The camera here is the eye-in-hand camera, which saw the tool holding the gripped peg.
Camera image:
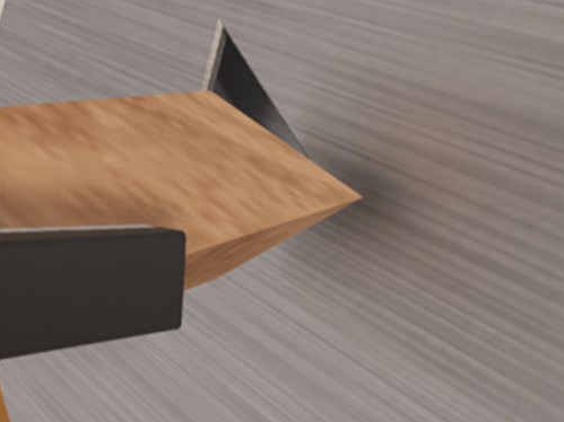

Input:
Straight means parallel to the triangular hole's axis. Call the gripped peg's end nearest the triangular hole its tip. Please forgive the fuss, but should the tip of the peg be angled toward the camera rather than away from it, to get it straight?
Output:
Yes

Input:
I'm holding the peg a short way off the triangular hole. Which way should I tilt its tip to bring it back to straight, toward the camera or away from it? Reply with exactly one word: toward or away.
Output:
toward

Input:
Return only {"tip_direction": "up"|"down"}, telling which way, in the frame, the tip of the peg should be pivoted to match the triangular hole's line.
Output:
{"tip_direction": "down"}

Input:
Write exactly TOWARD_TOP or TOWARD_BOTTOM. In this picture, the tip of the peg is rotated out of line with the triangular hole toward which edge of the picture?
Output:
TOWARD_TOP

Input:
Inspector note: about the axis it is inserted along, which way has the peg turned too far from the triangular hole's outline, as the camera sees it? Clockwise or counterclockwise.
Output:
counterclockwise

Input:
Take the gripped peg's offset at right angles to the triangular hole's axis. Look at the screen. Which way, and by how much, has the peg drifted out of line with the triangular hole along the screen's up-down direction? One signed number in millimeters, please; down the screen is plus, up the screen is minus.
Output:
+11.8 mm

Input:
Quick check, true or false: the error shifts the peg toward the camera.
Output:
True

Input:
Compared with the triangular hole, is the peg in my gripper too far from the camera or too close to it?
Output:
It's too close to the camera.
